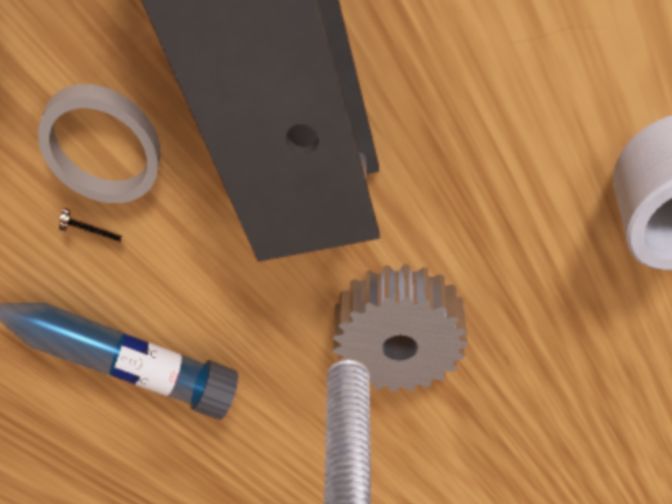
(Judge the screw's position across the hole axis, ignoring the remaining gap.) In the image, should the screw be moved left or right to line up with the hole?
Left
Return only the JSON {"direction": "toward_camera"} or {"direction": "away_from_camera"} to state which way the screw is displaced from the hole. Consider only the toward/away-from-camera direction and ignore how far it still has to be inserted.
{"direction": "toward_camera"}
